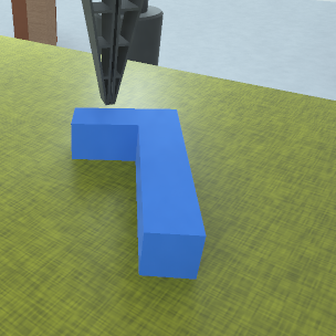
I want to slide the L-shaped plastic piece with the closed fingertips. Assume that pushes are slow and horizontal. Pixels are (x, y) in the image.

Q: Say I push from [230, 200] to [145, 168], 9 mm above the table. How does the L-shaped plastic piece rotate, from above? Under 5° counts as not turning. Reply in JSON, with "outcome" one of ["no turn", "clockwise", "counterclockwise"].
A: {"outcome": "no turn"}
